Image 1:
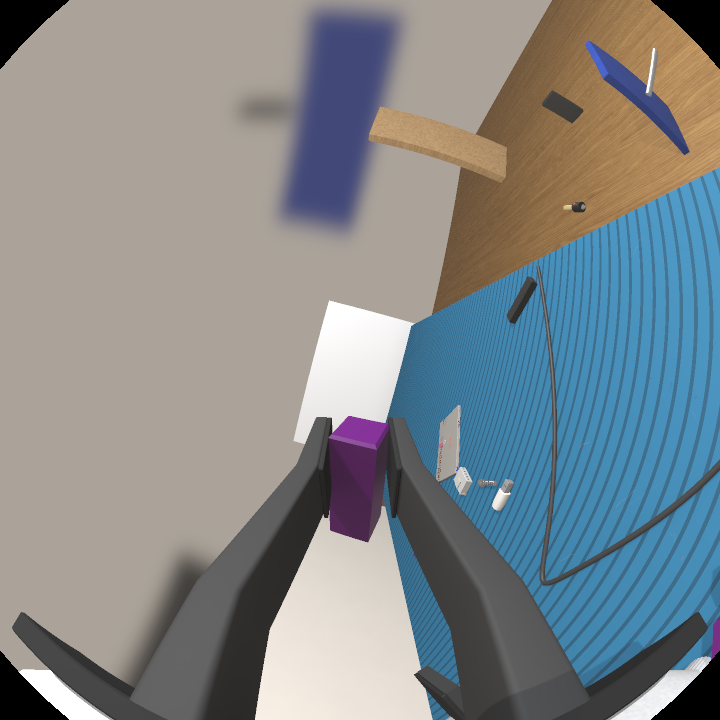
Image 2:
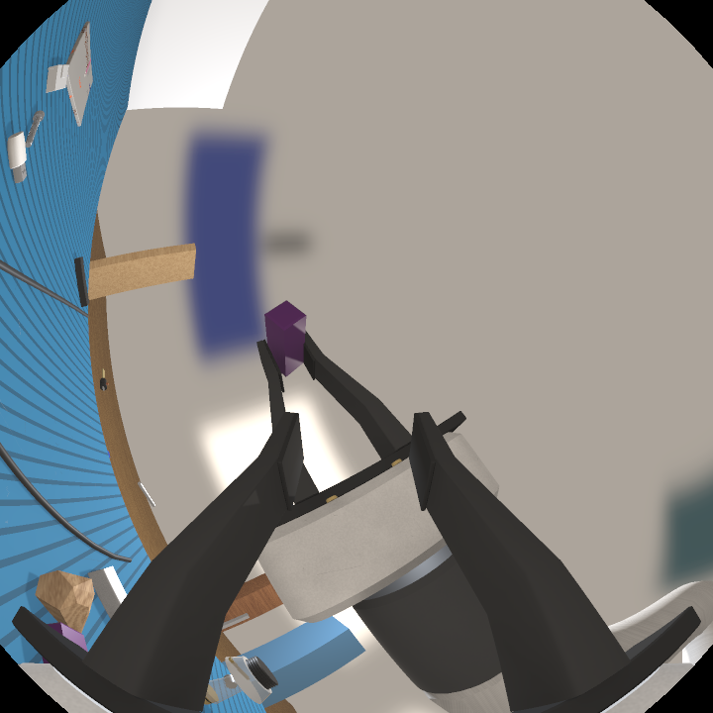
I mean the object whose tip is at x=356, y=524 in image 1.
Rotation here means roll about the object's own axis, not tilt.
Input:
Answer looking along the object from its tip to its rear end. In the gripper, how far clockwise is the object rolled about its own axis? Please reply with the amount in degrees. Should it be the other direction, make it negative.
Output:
-20.5

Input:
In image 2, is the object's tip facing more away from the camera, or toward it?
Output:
Toward

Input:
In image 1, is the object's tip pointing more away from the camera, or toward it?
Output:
Away
